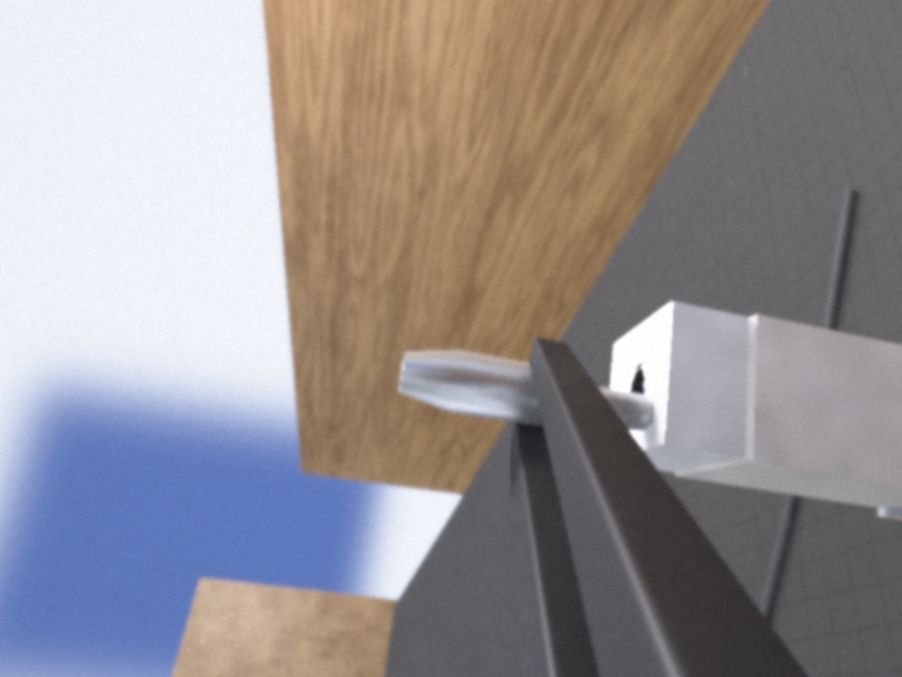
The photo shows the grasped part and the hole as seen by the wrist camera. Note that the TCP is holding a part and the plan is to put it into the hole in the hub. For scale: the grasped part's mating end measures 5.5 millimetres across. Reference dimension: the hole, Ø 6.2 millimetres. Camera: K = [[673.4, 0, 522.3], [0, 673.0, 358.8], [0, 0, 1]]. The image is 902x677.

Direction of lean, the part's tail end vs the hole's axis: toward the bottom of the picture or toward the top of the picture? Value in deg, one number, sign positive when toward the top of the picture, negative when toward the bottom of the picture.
0
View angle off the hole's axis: 69°
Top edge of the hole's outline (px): (640, 367)
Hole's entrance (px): (637, 386)
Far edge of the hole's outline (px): (630, 385)
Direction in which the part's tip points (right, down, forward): [0.97, 0.18, 0.19]
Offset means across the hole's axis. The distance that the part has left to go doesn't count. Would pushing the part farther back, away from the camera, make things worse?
No
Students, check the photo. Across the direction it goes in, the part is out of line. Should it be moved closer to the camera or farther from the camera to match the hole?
Farther
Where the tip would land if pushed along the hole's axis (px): (649, 414)
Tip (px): (648, 414)
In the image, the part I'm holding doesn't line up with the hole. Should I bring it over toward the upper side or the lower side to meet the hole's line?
upper
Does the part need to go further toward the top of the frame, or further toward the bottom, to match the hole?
Further toward the top
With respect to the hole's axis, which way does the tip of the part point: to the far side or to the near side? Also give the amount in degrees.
0°
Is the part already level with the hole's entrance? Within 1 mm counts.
Yes
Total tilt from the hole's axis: 0°
